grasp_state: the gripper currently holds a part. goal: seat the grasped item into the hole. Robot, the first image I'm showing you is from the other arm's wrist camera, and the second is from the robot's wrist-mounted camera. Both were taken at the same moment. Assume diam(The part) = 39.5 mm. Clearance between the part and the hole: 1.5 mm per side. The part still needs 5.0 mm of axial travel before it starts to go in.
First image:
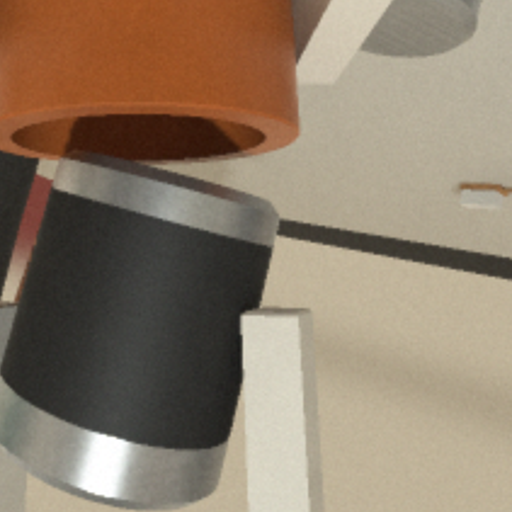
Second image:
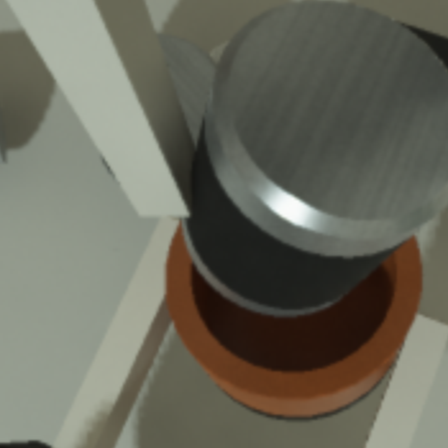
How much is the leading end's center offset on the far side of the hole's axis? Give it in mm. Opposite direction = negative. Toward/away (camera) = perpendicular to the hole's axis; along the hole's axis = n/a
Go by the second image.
+8.4

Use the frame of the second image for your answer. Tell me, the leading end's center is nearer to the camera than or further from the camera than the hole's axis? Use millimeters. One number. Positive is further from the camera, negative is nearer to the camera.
+8.4

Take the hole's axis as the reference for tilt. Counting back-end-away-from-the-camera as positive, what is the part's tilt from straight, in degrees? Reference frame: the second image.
-3 degrees

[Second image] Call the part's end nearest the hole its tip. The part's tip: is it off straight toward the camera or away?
Away, by 3°.

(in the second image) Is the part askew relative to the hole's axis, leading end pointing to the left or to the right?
Left

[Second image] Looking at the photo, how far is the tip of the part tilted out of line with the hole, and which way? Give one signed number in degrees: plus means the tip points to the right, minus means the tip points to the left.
-16°

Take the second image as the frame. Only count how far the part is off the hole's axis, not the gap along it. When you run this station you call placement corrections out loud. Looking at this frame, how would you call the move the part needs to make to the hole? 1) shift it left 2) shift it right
2
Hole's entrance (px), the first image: (138, 141)
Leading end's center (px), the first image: (171, 176)
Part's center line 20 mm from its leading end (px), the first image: (142, 289)
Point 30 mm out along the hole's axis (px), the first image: (138, 329)
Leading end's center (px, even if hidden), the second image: (278, 223)
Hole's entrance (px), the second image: (293, 269)
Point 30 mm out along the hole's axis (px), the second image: (287, 211)
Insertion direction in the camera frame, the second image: [-0.01, 0.36, 0.93]
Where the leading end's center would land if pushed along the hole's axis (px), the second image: (280, 232)
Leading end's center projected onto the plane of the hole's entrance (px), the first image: (170, 148)

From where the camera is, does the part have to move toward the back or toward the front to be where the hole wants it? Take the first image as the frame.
front

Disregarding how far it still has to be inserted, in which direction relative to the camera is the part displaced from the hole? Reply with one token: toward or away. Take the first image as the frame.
away
